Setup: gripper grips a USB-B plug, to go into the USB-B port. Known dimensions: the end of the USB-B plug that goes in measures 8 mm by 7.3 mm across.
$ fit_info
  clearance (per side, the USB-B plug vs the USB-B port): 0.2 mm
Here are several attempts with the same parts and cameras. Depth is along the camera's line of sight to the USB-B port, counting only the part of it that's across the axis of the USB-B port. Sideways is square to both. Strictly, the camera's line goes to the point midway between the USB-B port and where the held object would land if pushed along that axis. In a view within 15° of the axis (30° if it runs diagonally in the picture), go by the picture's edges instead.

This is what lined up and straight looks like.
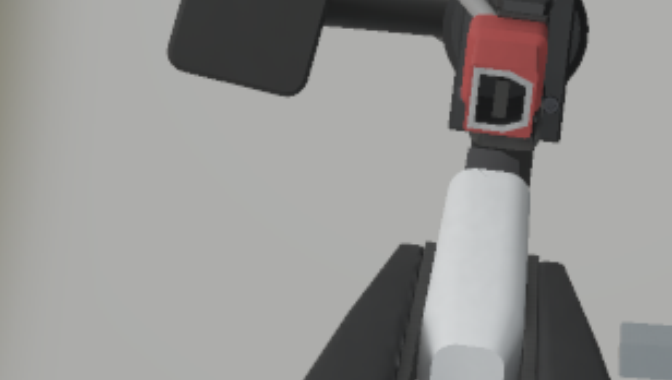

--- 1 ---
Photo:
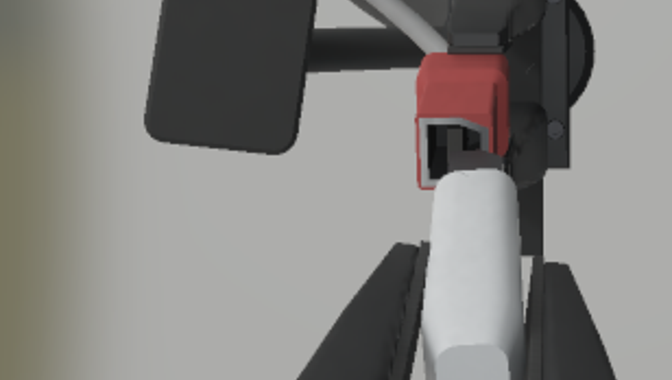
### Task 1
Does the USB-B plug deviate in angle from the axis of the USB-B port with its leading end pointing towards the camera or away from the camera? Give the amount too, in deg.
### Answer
1° away

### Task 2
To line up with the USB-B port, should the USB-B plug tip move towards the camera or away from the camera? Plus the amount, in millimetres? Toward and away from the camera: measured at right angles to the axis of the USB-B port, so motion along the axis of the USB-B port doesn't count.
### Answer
1.1 mm towards

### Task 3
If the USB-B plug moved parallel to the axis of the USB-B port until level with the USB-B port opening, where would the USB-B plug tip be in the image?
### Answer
[479, 164]

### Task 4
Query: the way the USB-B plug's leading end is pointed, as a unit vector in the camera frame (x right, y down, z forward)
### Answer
[-0.01, -0.22, 0.98]

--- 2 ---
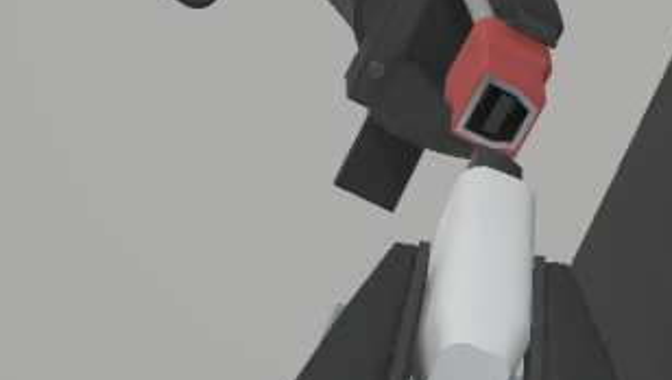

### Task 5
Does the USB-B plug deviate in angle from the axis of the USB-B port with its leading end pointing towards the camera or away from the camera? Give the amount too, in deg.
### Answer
0°

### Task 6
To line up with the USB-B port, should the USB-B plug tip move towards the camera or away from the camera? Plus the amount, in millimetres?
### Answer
1.9 mm towards

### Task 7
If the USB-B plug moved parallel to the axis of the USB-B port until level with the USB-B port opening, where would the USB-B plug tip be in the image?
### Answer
[491, 127]

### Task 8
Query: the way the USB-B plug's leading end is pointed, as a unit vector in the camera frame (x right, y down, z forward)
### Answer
[0.04, -0.22, 0.97]

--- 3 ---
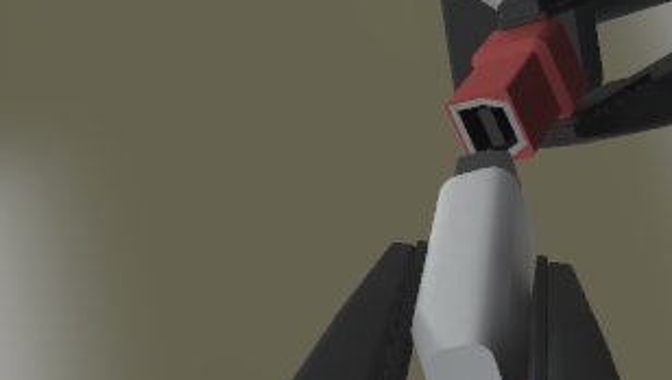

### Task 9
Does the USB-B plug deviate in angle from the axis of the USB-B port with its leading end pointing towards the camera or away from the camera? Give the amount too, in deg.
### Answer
17° away

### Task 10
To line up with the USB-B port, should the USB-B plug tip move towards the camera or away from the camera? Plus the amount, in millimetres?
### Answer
3.8 mm away

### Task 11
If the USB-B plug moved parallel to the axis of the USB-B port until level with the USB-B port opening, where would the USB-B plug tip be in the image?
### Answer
[523, 128]

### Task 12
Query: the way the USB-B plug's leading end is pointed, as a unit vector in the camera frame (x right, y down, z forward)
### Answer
[0.04, -0.22, 0.97]

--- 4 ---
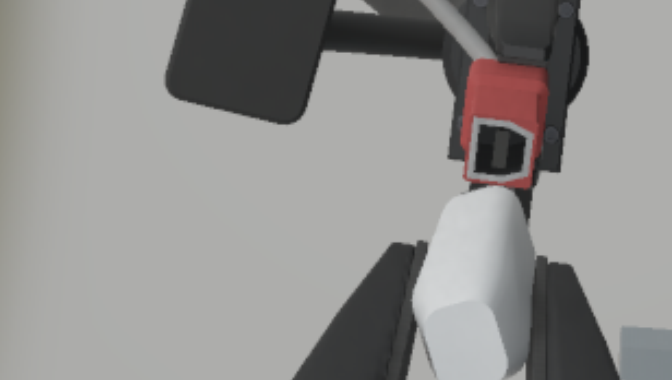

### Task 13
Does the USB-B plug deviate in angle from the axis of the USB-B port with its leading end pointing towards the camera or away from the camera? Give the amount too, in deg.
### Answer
11° away

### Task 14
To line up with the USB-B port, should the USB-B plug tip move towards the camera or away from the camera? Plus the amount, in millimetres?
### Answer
1.5 mm away

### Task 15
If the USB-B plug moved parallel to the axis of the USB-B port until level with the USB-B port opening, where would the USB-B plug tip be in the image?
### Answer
[501, 142]

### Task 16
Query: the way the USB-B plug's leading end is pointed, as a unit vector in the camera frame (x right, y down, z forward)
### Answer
[0.05, -0.04, 1.00]

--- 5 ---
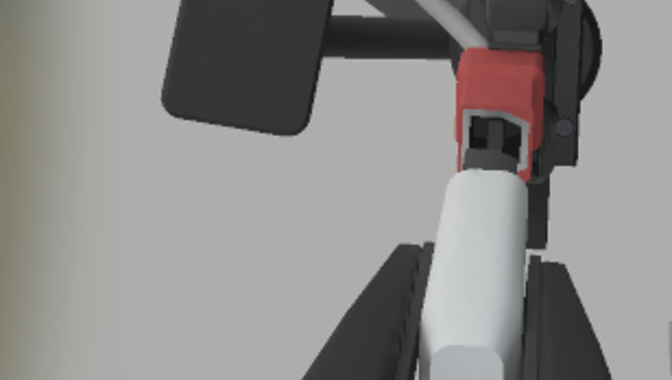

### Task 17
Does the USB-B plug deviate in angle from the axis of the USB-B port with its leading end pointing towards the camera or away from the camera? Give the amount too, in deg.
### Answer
0°

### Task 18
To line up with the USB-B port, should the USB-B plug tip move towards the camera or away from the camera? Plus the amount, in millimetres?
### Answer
0.1 mm away

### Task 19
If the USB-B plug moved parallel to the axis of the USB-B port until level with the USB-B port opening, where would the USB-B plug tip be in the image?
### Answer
[494, 143]

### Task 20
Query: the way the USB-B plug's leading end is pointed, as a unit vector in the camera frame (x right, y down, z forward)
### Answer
[0.04, -0.22, 0.97]

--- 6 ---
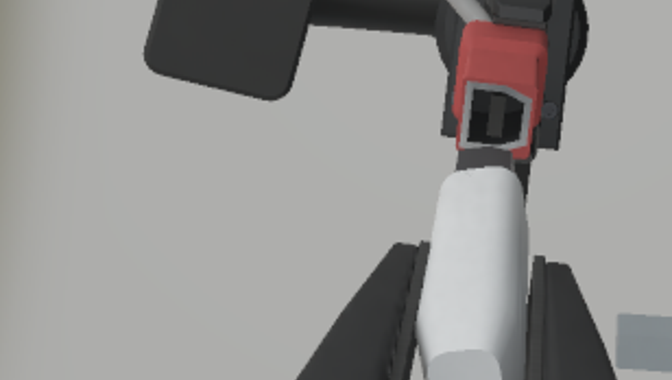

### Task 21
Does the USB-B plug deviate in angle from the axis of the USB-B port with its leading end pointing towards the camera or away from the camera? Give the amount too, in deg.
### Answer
1° towards

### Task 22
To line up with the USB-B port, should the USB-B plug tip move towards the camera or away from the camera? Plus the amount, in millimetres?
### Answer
3.7 mm towards

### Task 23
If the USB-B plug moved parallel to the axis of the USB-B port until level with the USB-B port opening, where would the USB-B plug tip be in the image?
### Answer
[492, 141]

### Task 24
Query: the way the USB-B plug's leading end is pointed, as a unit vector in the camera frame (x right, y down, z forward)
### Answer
[0.03, -0.24, 0.97]

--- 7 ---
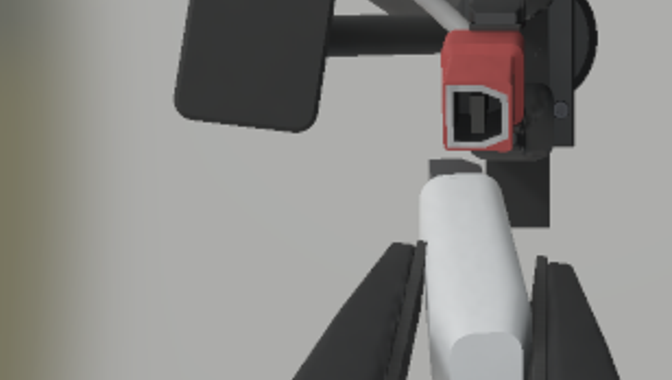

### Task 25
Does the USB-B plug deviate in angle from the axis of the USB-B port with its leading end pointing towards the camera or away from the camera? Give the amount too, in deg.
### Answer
4° away

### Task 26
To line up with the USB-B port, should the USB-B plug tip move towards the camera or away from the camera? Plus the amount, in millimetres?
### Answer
0.4 mm towards

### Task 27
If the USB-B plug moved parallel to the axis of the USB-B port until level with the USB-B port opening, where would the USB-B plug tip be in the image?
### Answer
[467, 117]

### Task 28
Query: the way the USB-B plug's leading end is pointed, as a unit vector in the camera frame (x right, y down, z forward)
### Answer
[-0.10, -0.17, 0.98]
